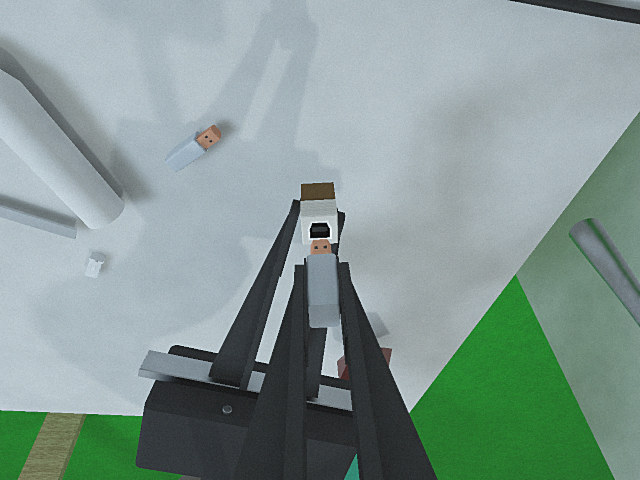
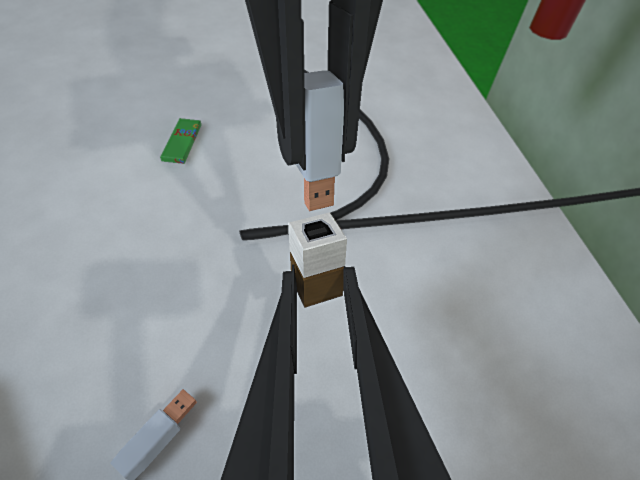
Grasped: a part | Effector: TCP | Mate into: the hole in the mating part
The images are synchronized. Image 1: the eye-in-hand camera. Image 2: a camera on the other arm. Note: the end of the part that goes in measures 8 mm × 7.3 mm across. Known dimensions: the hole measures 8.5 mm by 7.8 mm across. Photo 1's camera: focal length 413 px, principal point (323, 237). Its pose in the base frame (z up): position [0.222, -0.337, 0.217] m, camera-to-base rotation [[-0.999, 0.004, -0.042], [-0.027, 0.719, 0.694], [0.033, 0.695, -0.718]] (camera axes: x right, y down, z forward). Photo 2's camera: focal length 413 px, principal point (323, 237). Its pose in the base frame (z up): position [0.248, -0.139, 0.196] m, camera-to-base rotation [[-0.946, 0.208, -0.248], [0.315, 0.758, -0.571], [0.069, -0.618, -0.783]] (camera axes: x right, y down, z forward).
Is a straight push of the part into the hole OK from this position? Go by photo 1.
Yes. It's lined up and straight, so push it straight in.
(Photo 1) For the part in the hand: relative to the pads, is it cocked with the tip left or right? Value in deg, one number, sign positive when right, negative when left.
0
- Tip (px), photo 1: (320, 246)
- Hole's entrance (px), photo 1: (319, 230)
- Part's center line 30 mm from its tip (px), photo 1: (323, 298)
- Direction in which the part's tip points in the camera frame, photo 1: [-0.04, -0.57, 0.82]
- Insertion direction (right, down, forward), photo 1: [-0.04, -0.57, 0.82]
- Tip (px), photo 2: (317, 202)
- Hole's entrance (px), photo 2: (317, 229)
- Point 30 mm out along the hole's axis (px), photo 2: (317, 149)
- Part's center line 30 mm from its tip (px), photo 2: (317, 110)
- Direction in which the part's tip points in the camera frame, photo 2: [-0.02, 0.74, 0.68]
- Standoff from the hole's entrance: 11.4 mm
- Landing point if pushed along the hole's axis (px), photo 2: (317, 229)
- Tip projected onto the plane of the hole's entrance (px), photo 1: (319, 230)
